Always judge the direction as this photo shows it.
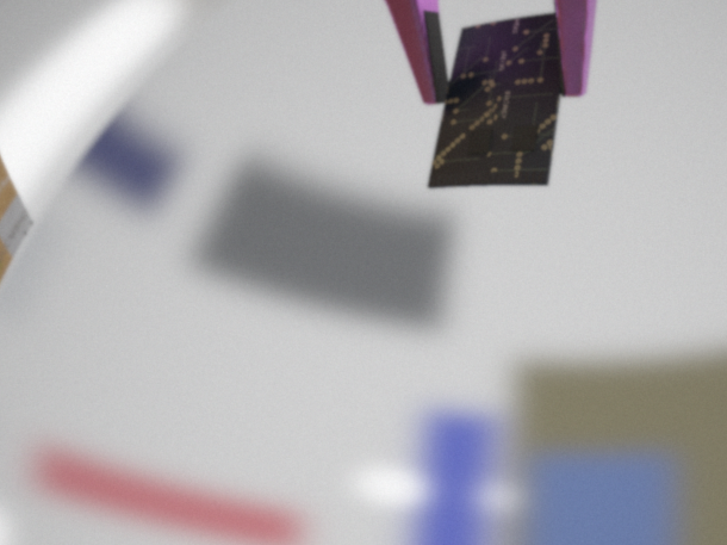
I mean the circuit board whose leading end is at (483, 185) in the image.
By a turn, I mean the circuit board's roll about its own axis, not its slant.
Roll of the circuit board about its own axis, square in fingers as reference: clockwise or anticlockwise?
anticlockwise
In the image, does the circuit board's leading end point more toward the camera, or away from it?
toward
